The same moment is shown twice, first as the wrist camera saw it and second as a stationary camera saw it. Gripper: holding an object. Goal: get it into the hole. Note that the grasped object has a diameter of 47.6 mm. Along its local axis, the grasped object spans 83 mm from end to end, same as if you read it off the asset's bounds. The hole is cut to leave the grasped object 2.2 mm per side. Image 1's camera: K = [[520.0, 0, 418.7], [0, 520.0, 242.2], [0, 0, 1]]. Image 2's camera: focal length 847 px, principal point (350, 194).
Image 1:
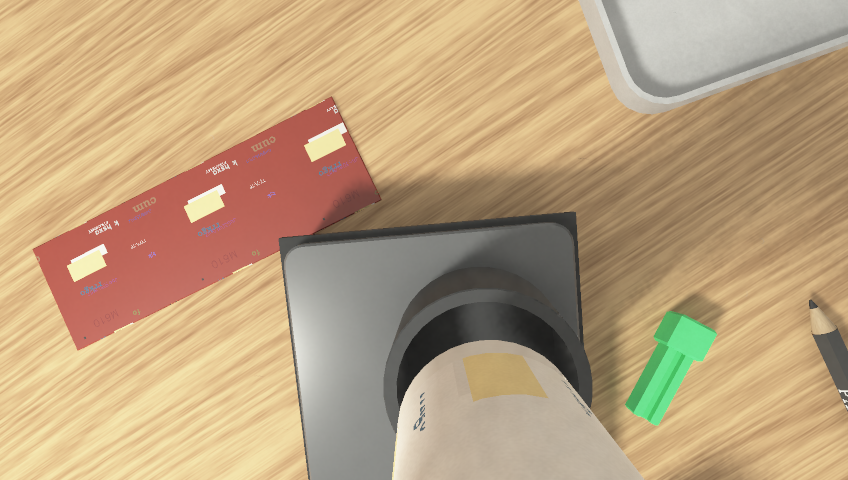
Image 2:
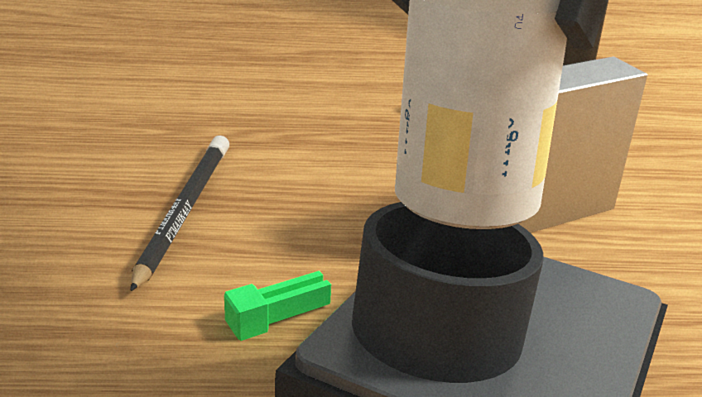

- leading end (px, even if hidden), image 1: (488, 426)
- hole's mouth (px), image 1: (486, 390)
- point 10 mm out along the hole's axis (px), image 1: (489, 405)
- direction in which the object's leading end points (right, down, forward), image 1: [0.00, -0.10, 0.99]
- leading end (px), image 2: (466, 199)
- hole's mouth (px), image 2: (453, 238)
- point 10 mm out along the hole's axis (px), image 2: (458, 211)
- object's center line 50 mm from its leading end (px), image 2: (484, 50)
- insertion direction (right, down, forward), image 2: [-0.11, 0.90, 0.41]
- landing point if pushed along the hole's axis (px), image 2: (460, 233)
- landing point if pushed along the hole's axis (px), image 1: (485, 405)
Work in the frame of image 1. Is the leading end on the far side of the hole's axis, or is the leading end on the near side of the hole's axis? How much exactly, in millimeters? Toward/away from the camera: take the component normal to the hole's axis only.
far side, 4.3 mm
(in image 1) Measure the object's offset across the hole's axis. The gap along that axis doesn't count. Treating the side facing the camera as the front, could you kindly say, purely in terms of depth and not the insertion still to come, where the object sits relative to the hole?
Behind it
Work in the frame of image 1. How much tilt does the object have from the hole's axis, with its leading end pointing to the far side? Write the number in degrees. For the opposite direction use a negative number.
0
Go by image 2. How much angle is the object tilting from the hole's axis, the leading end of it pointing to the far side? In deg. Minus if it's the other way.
0
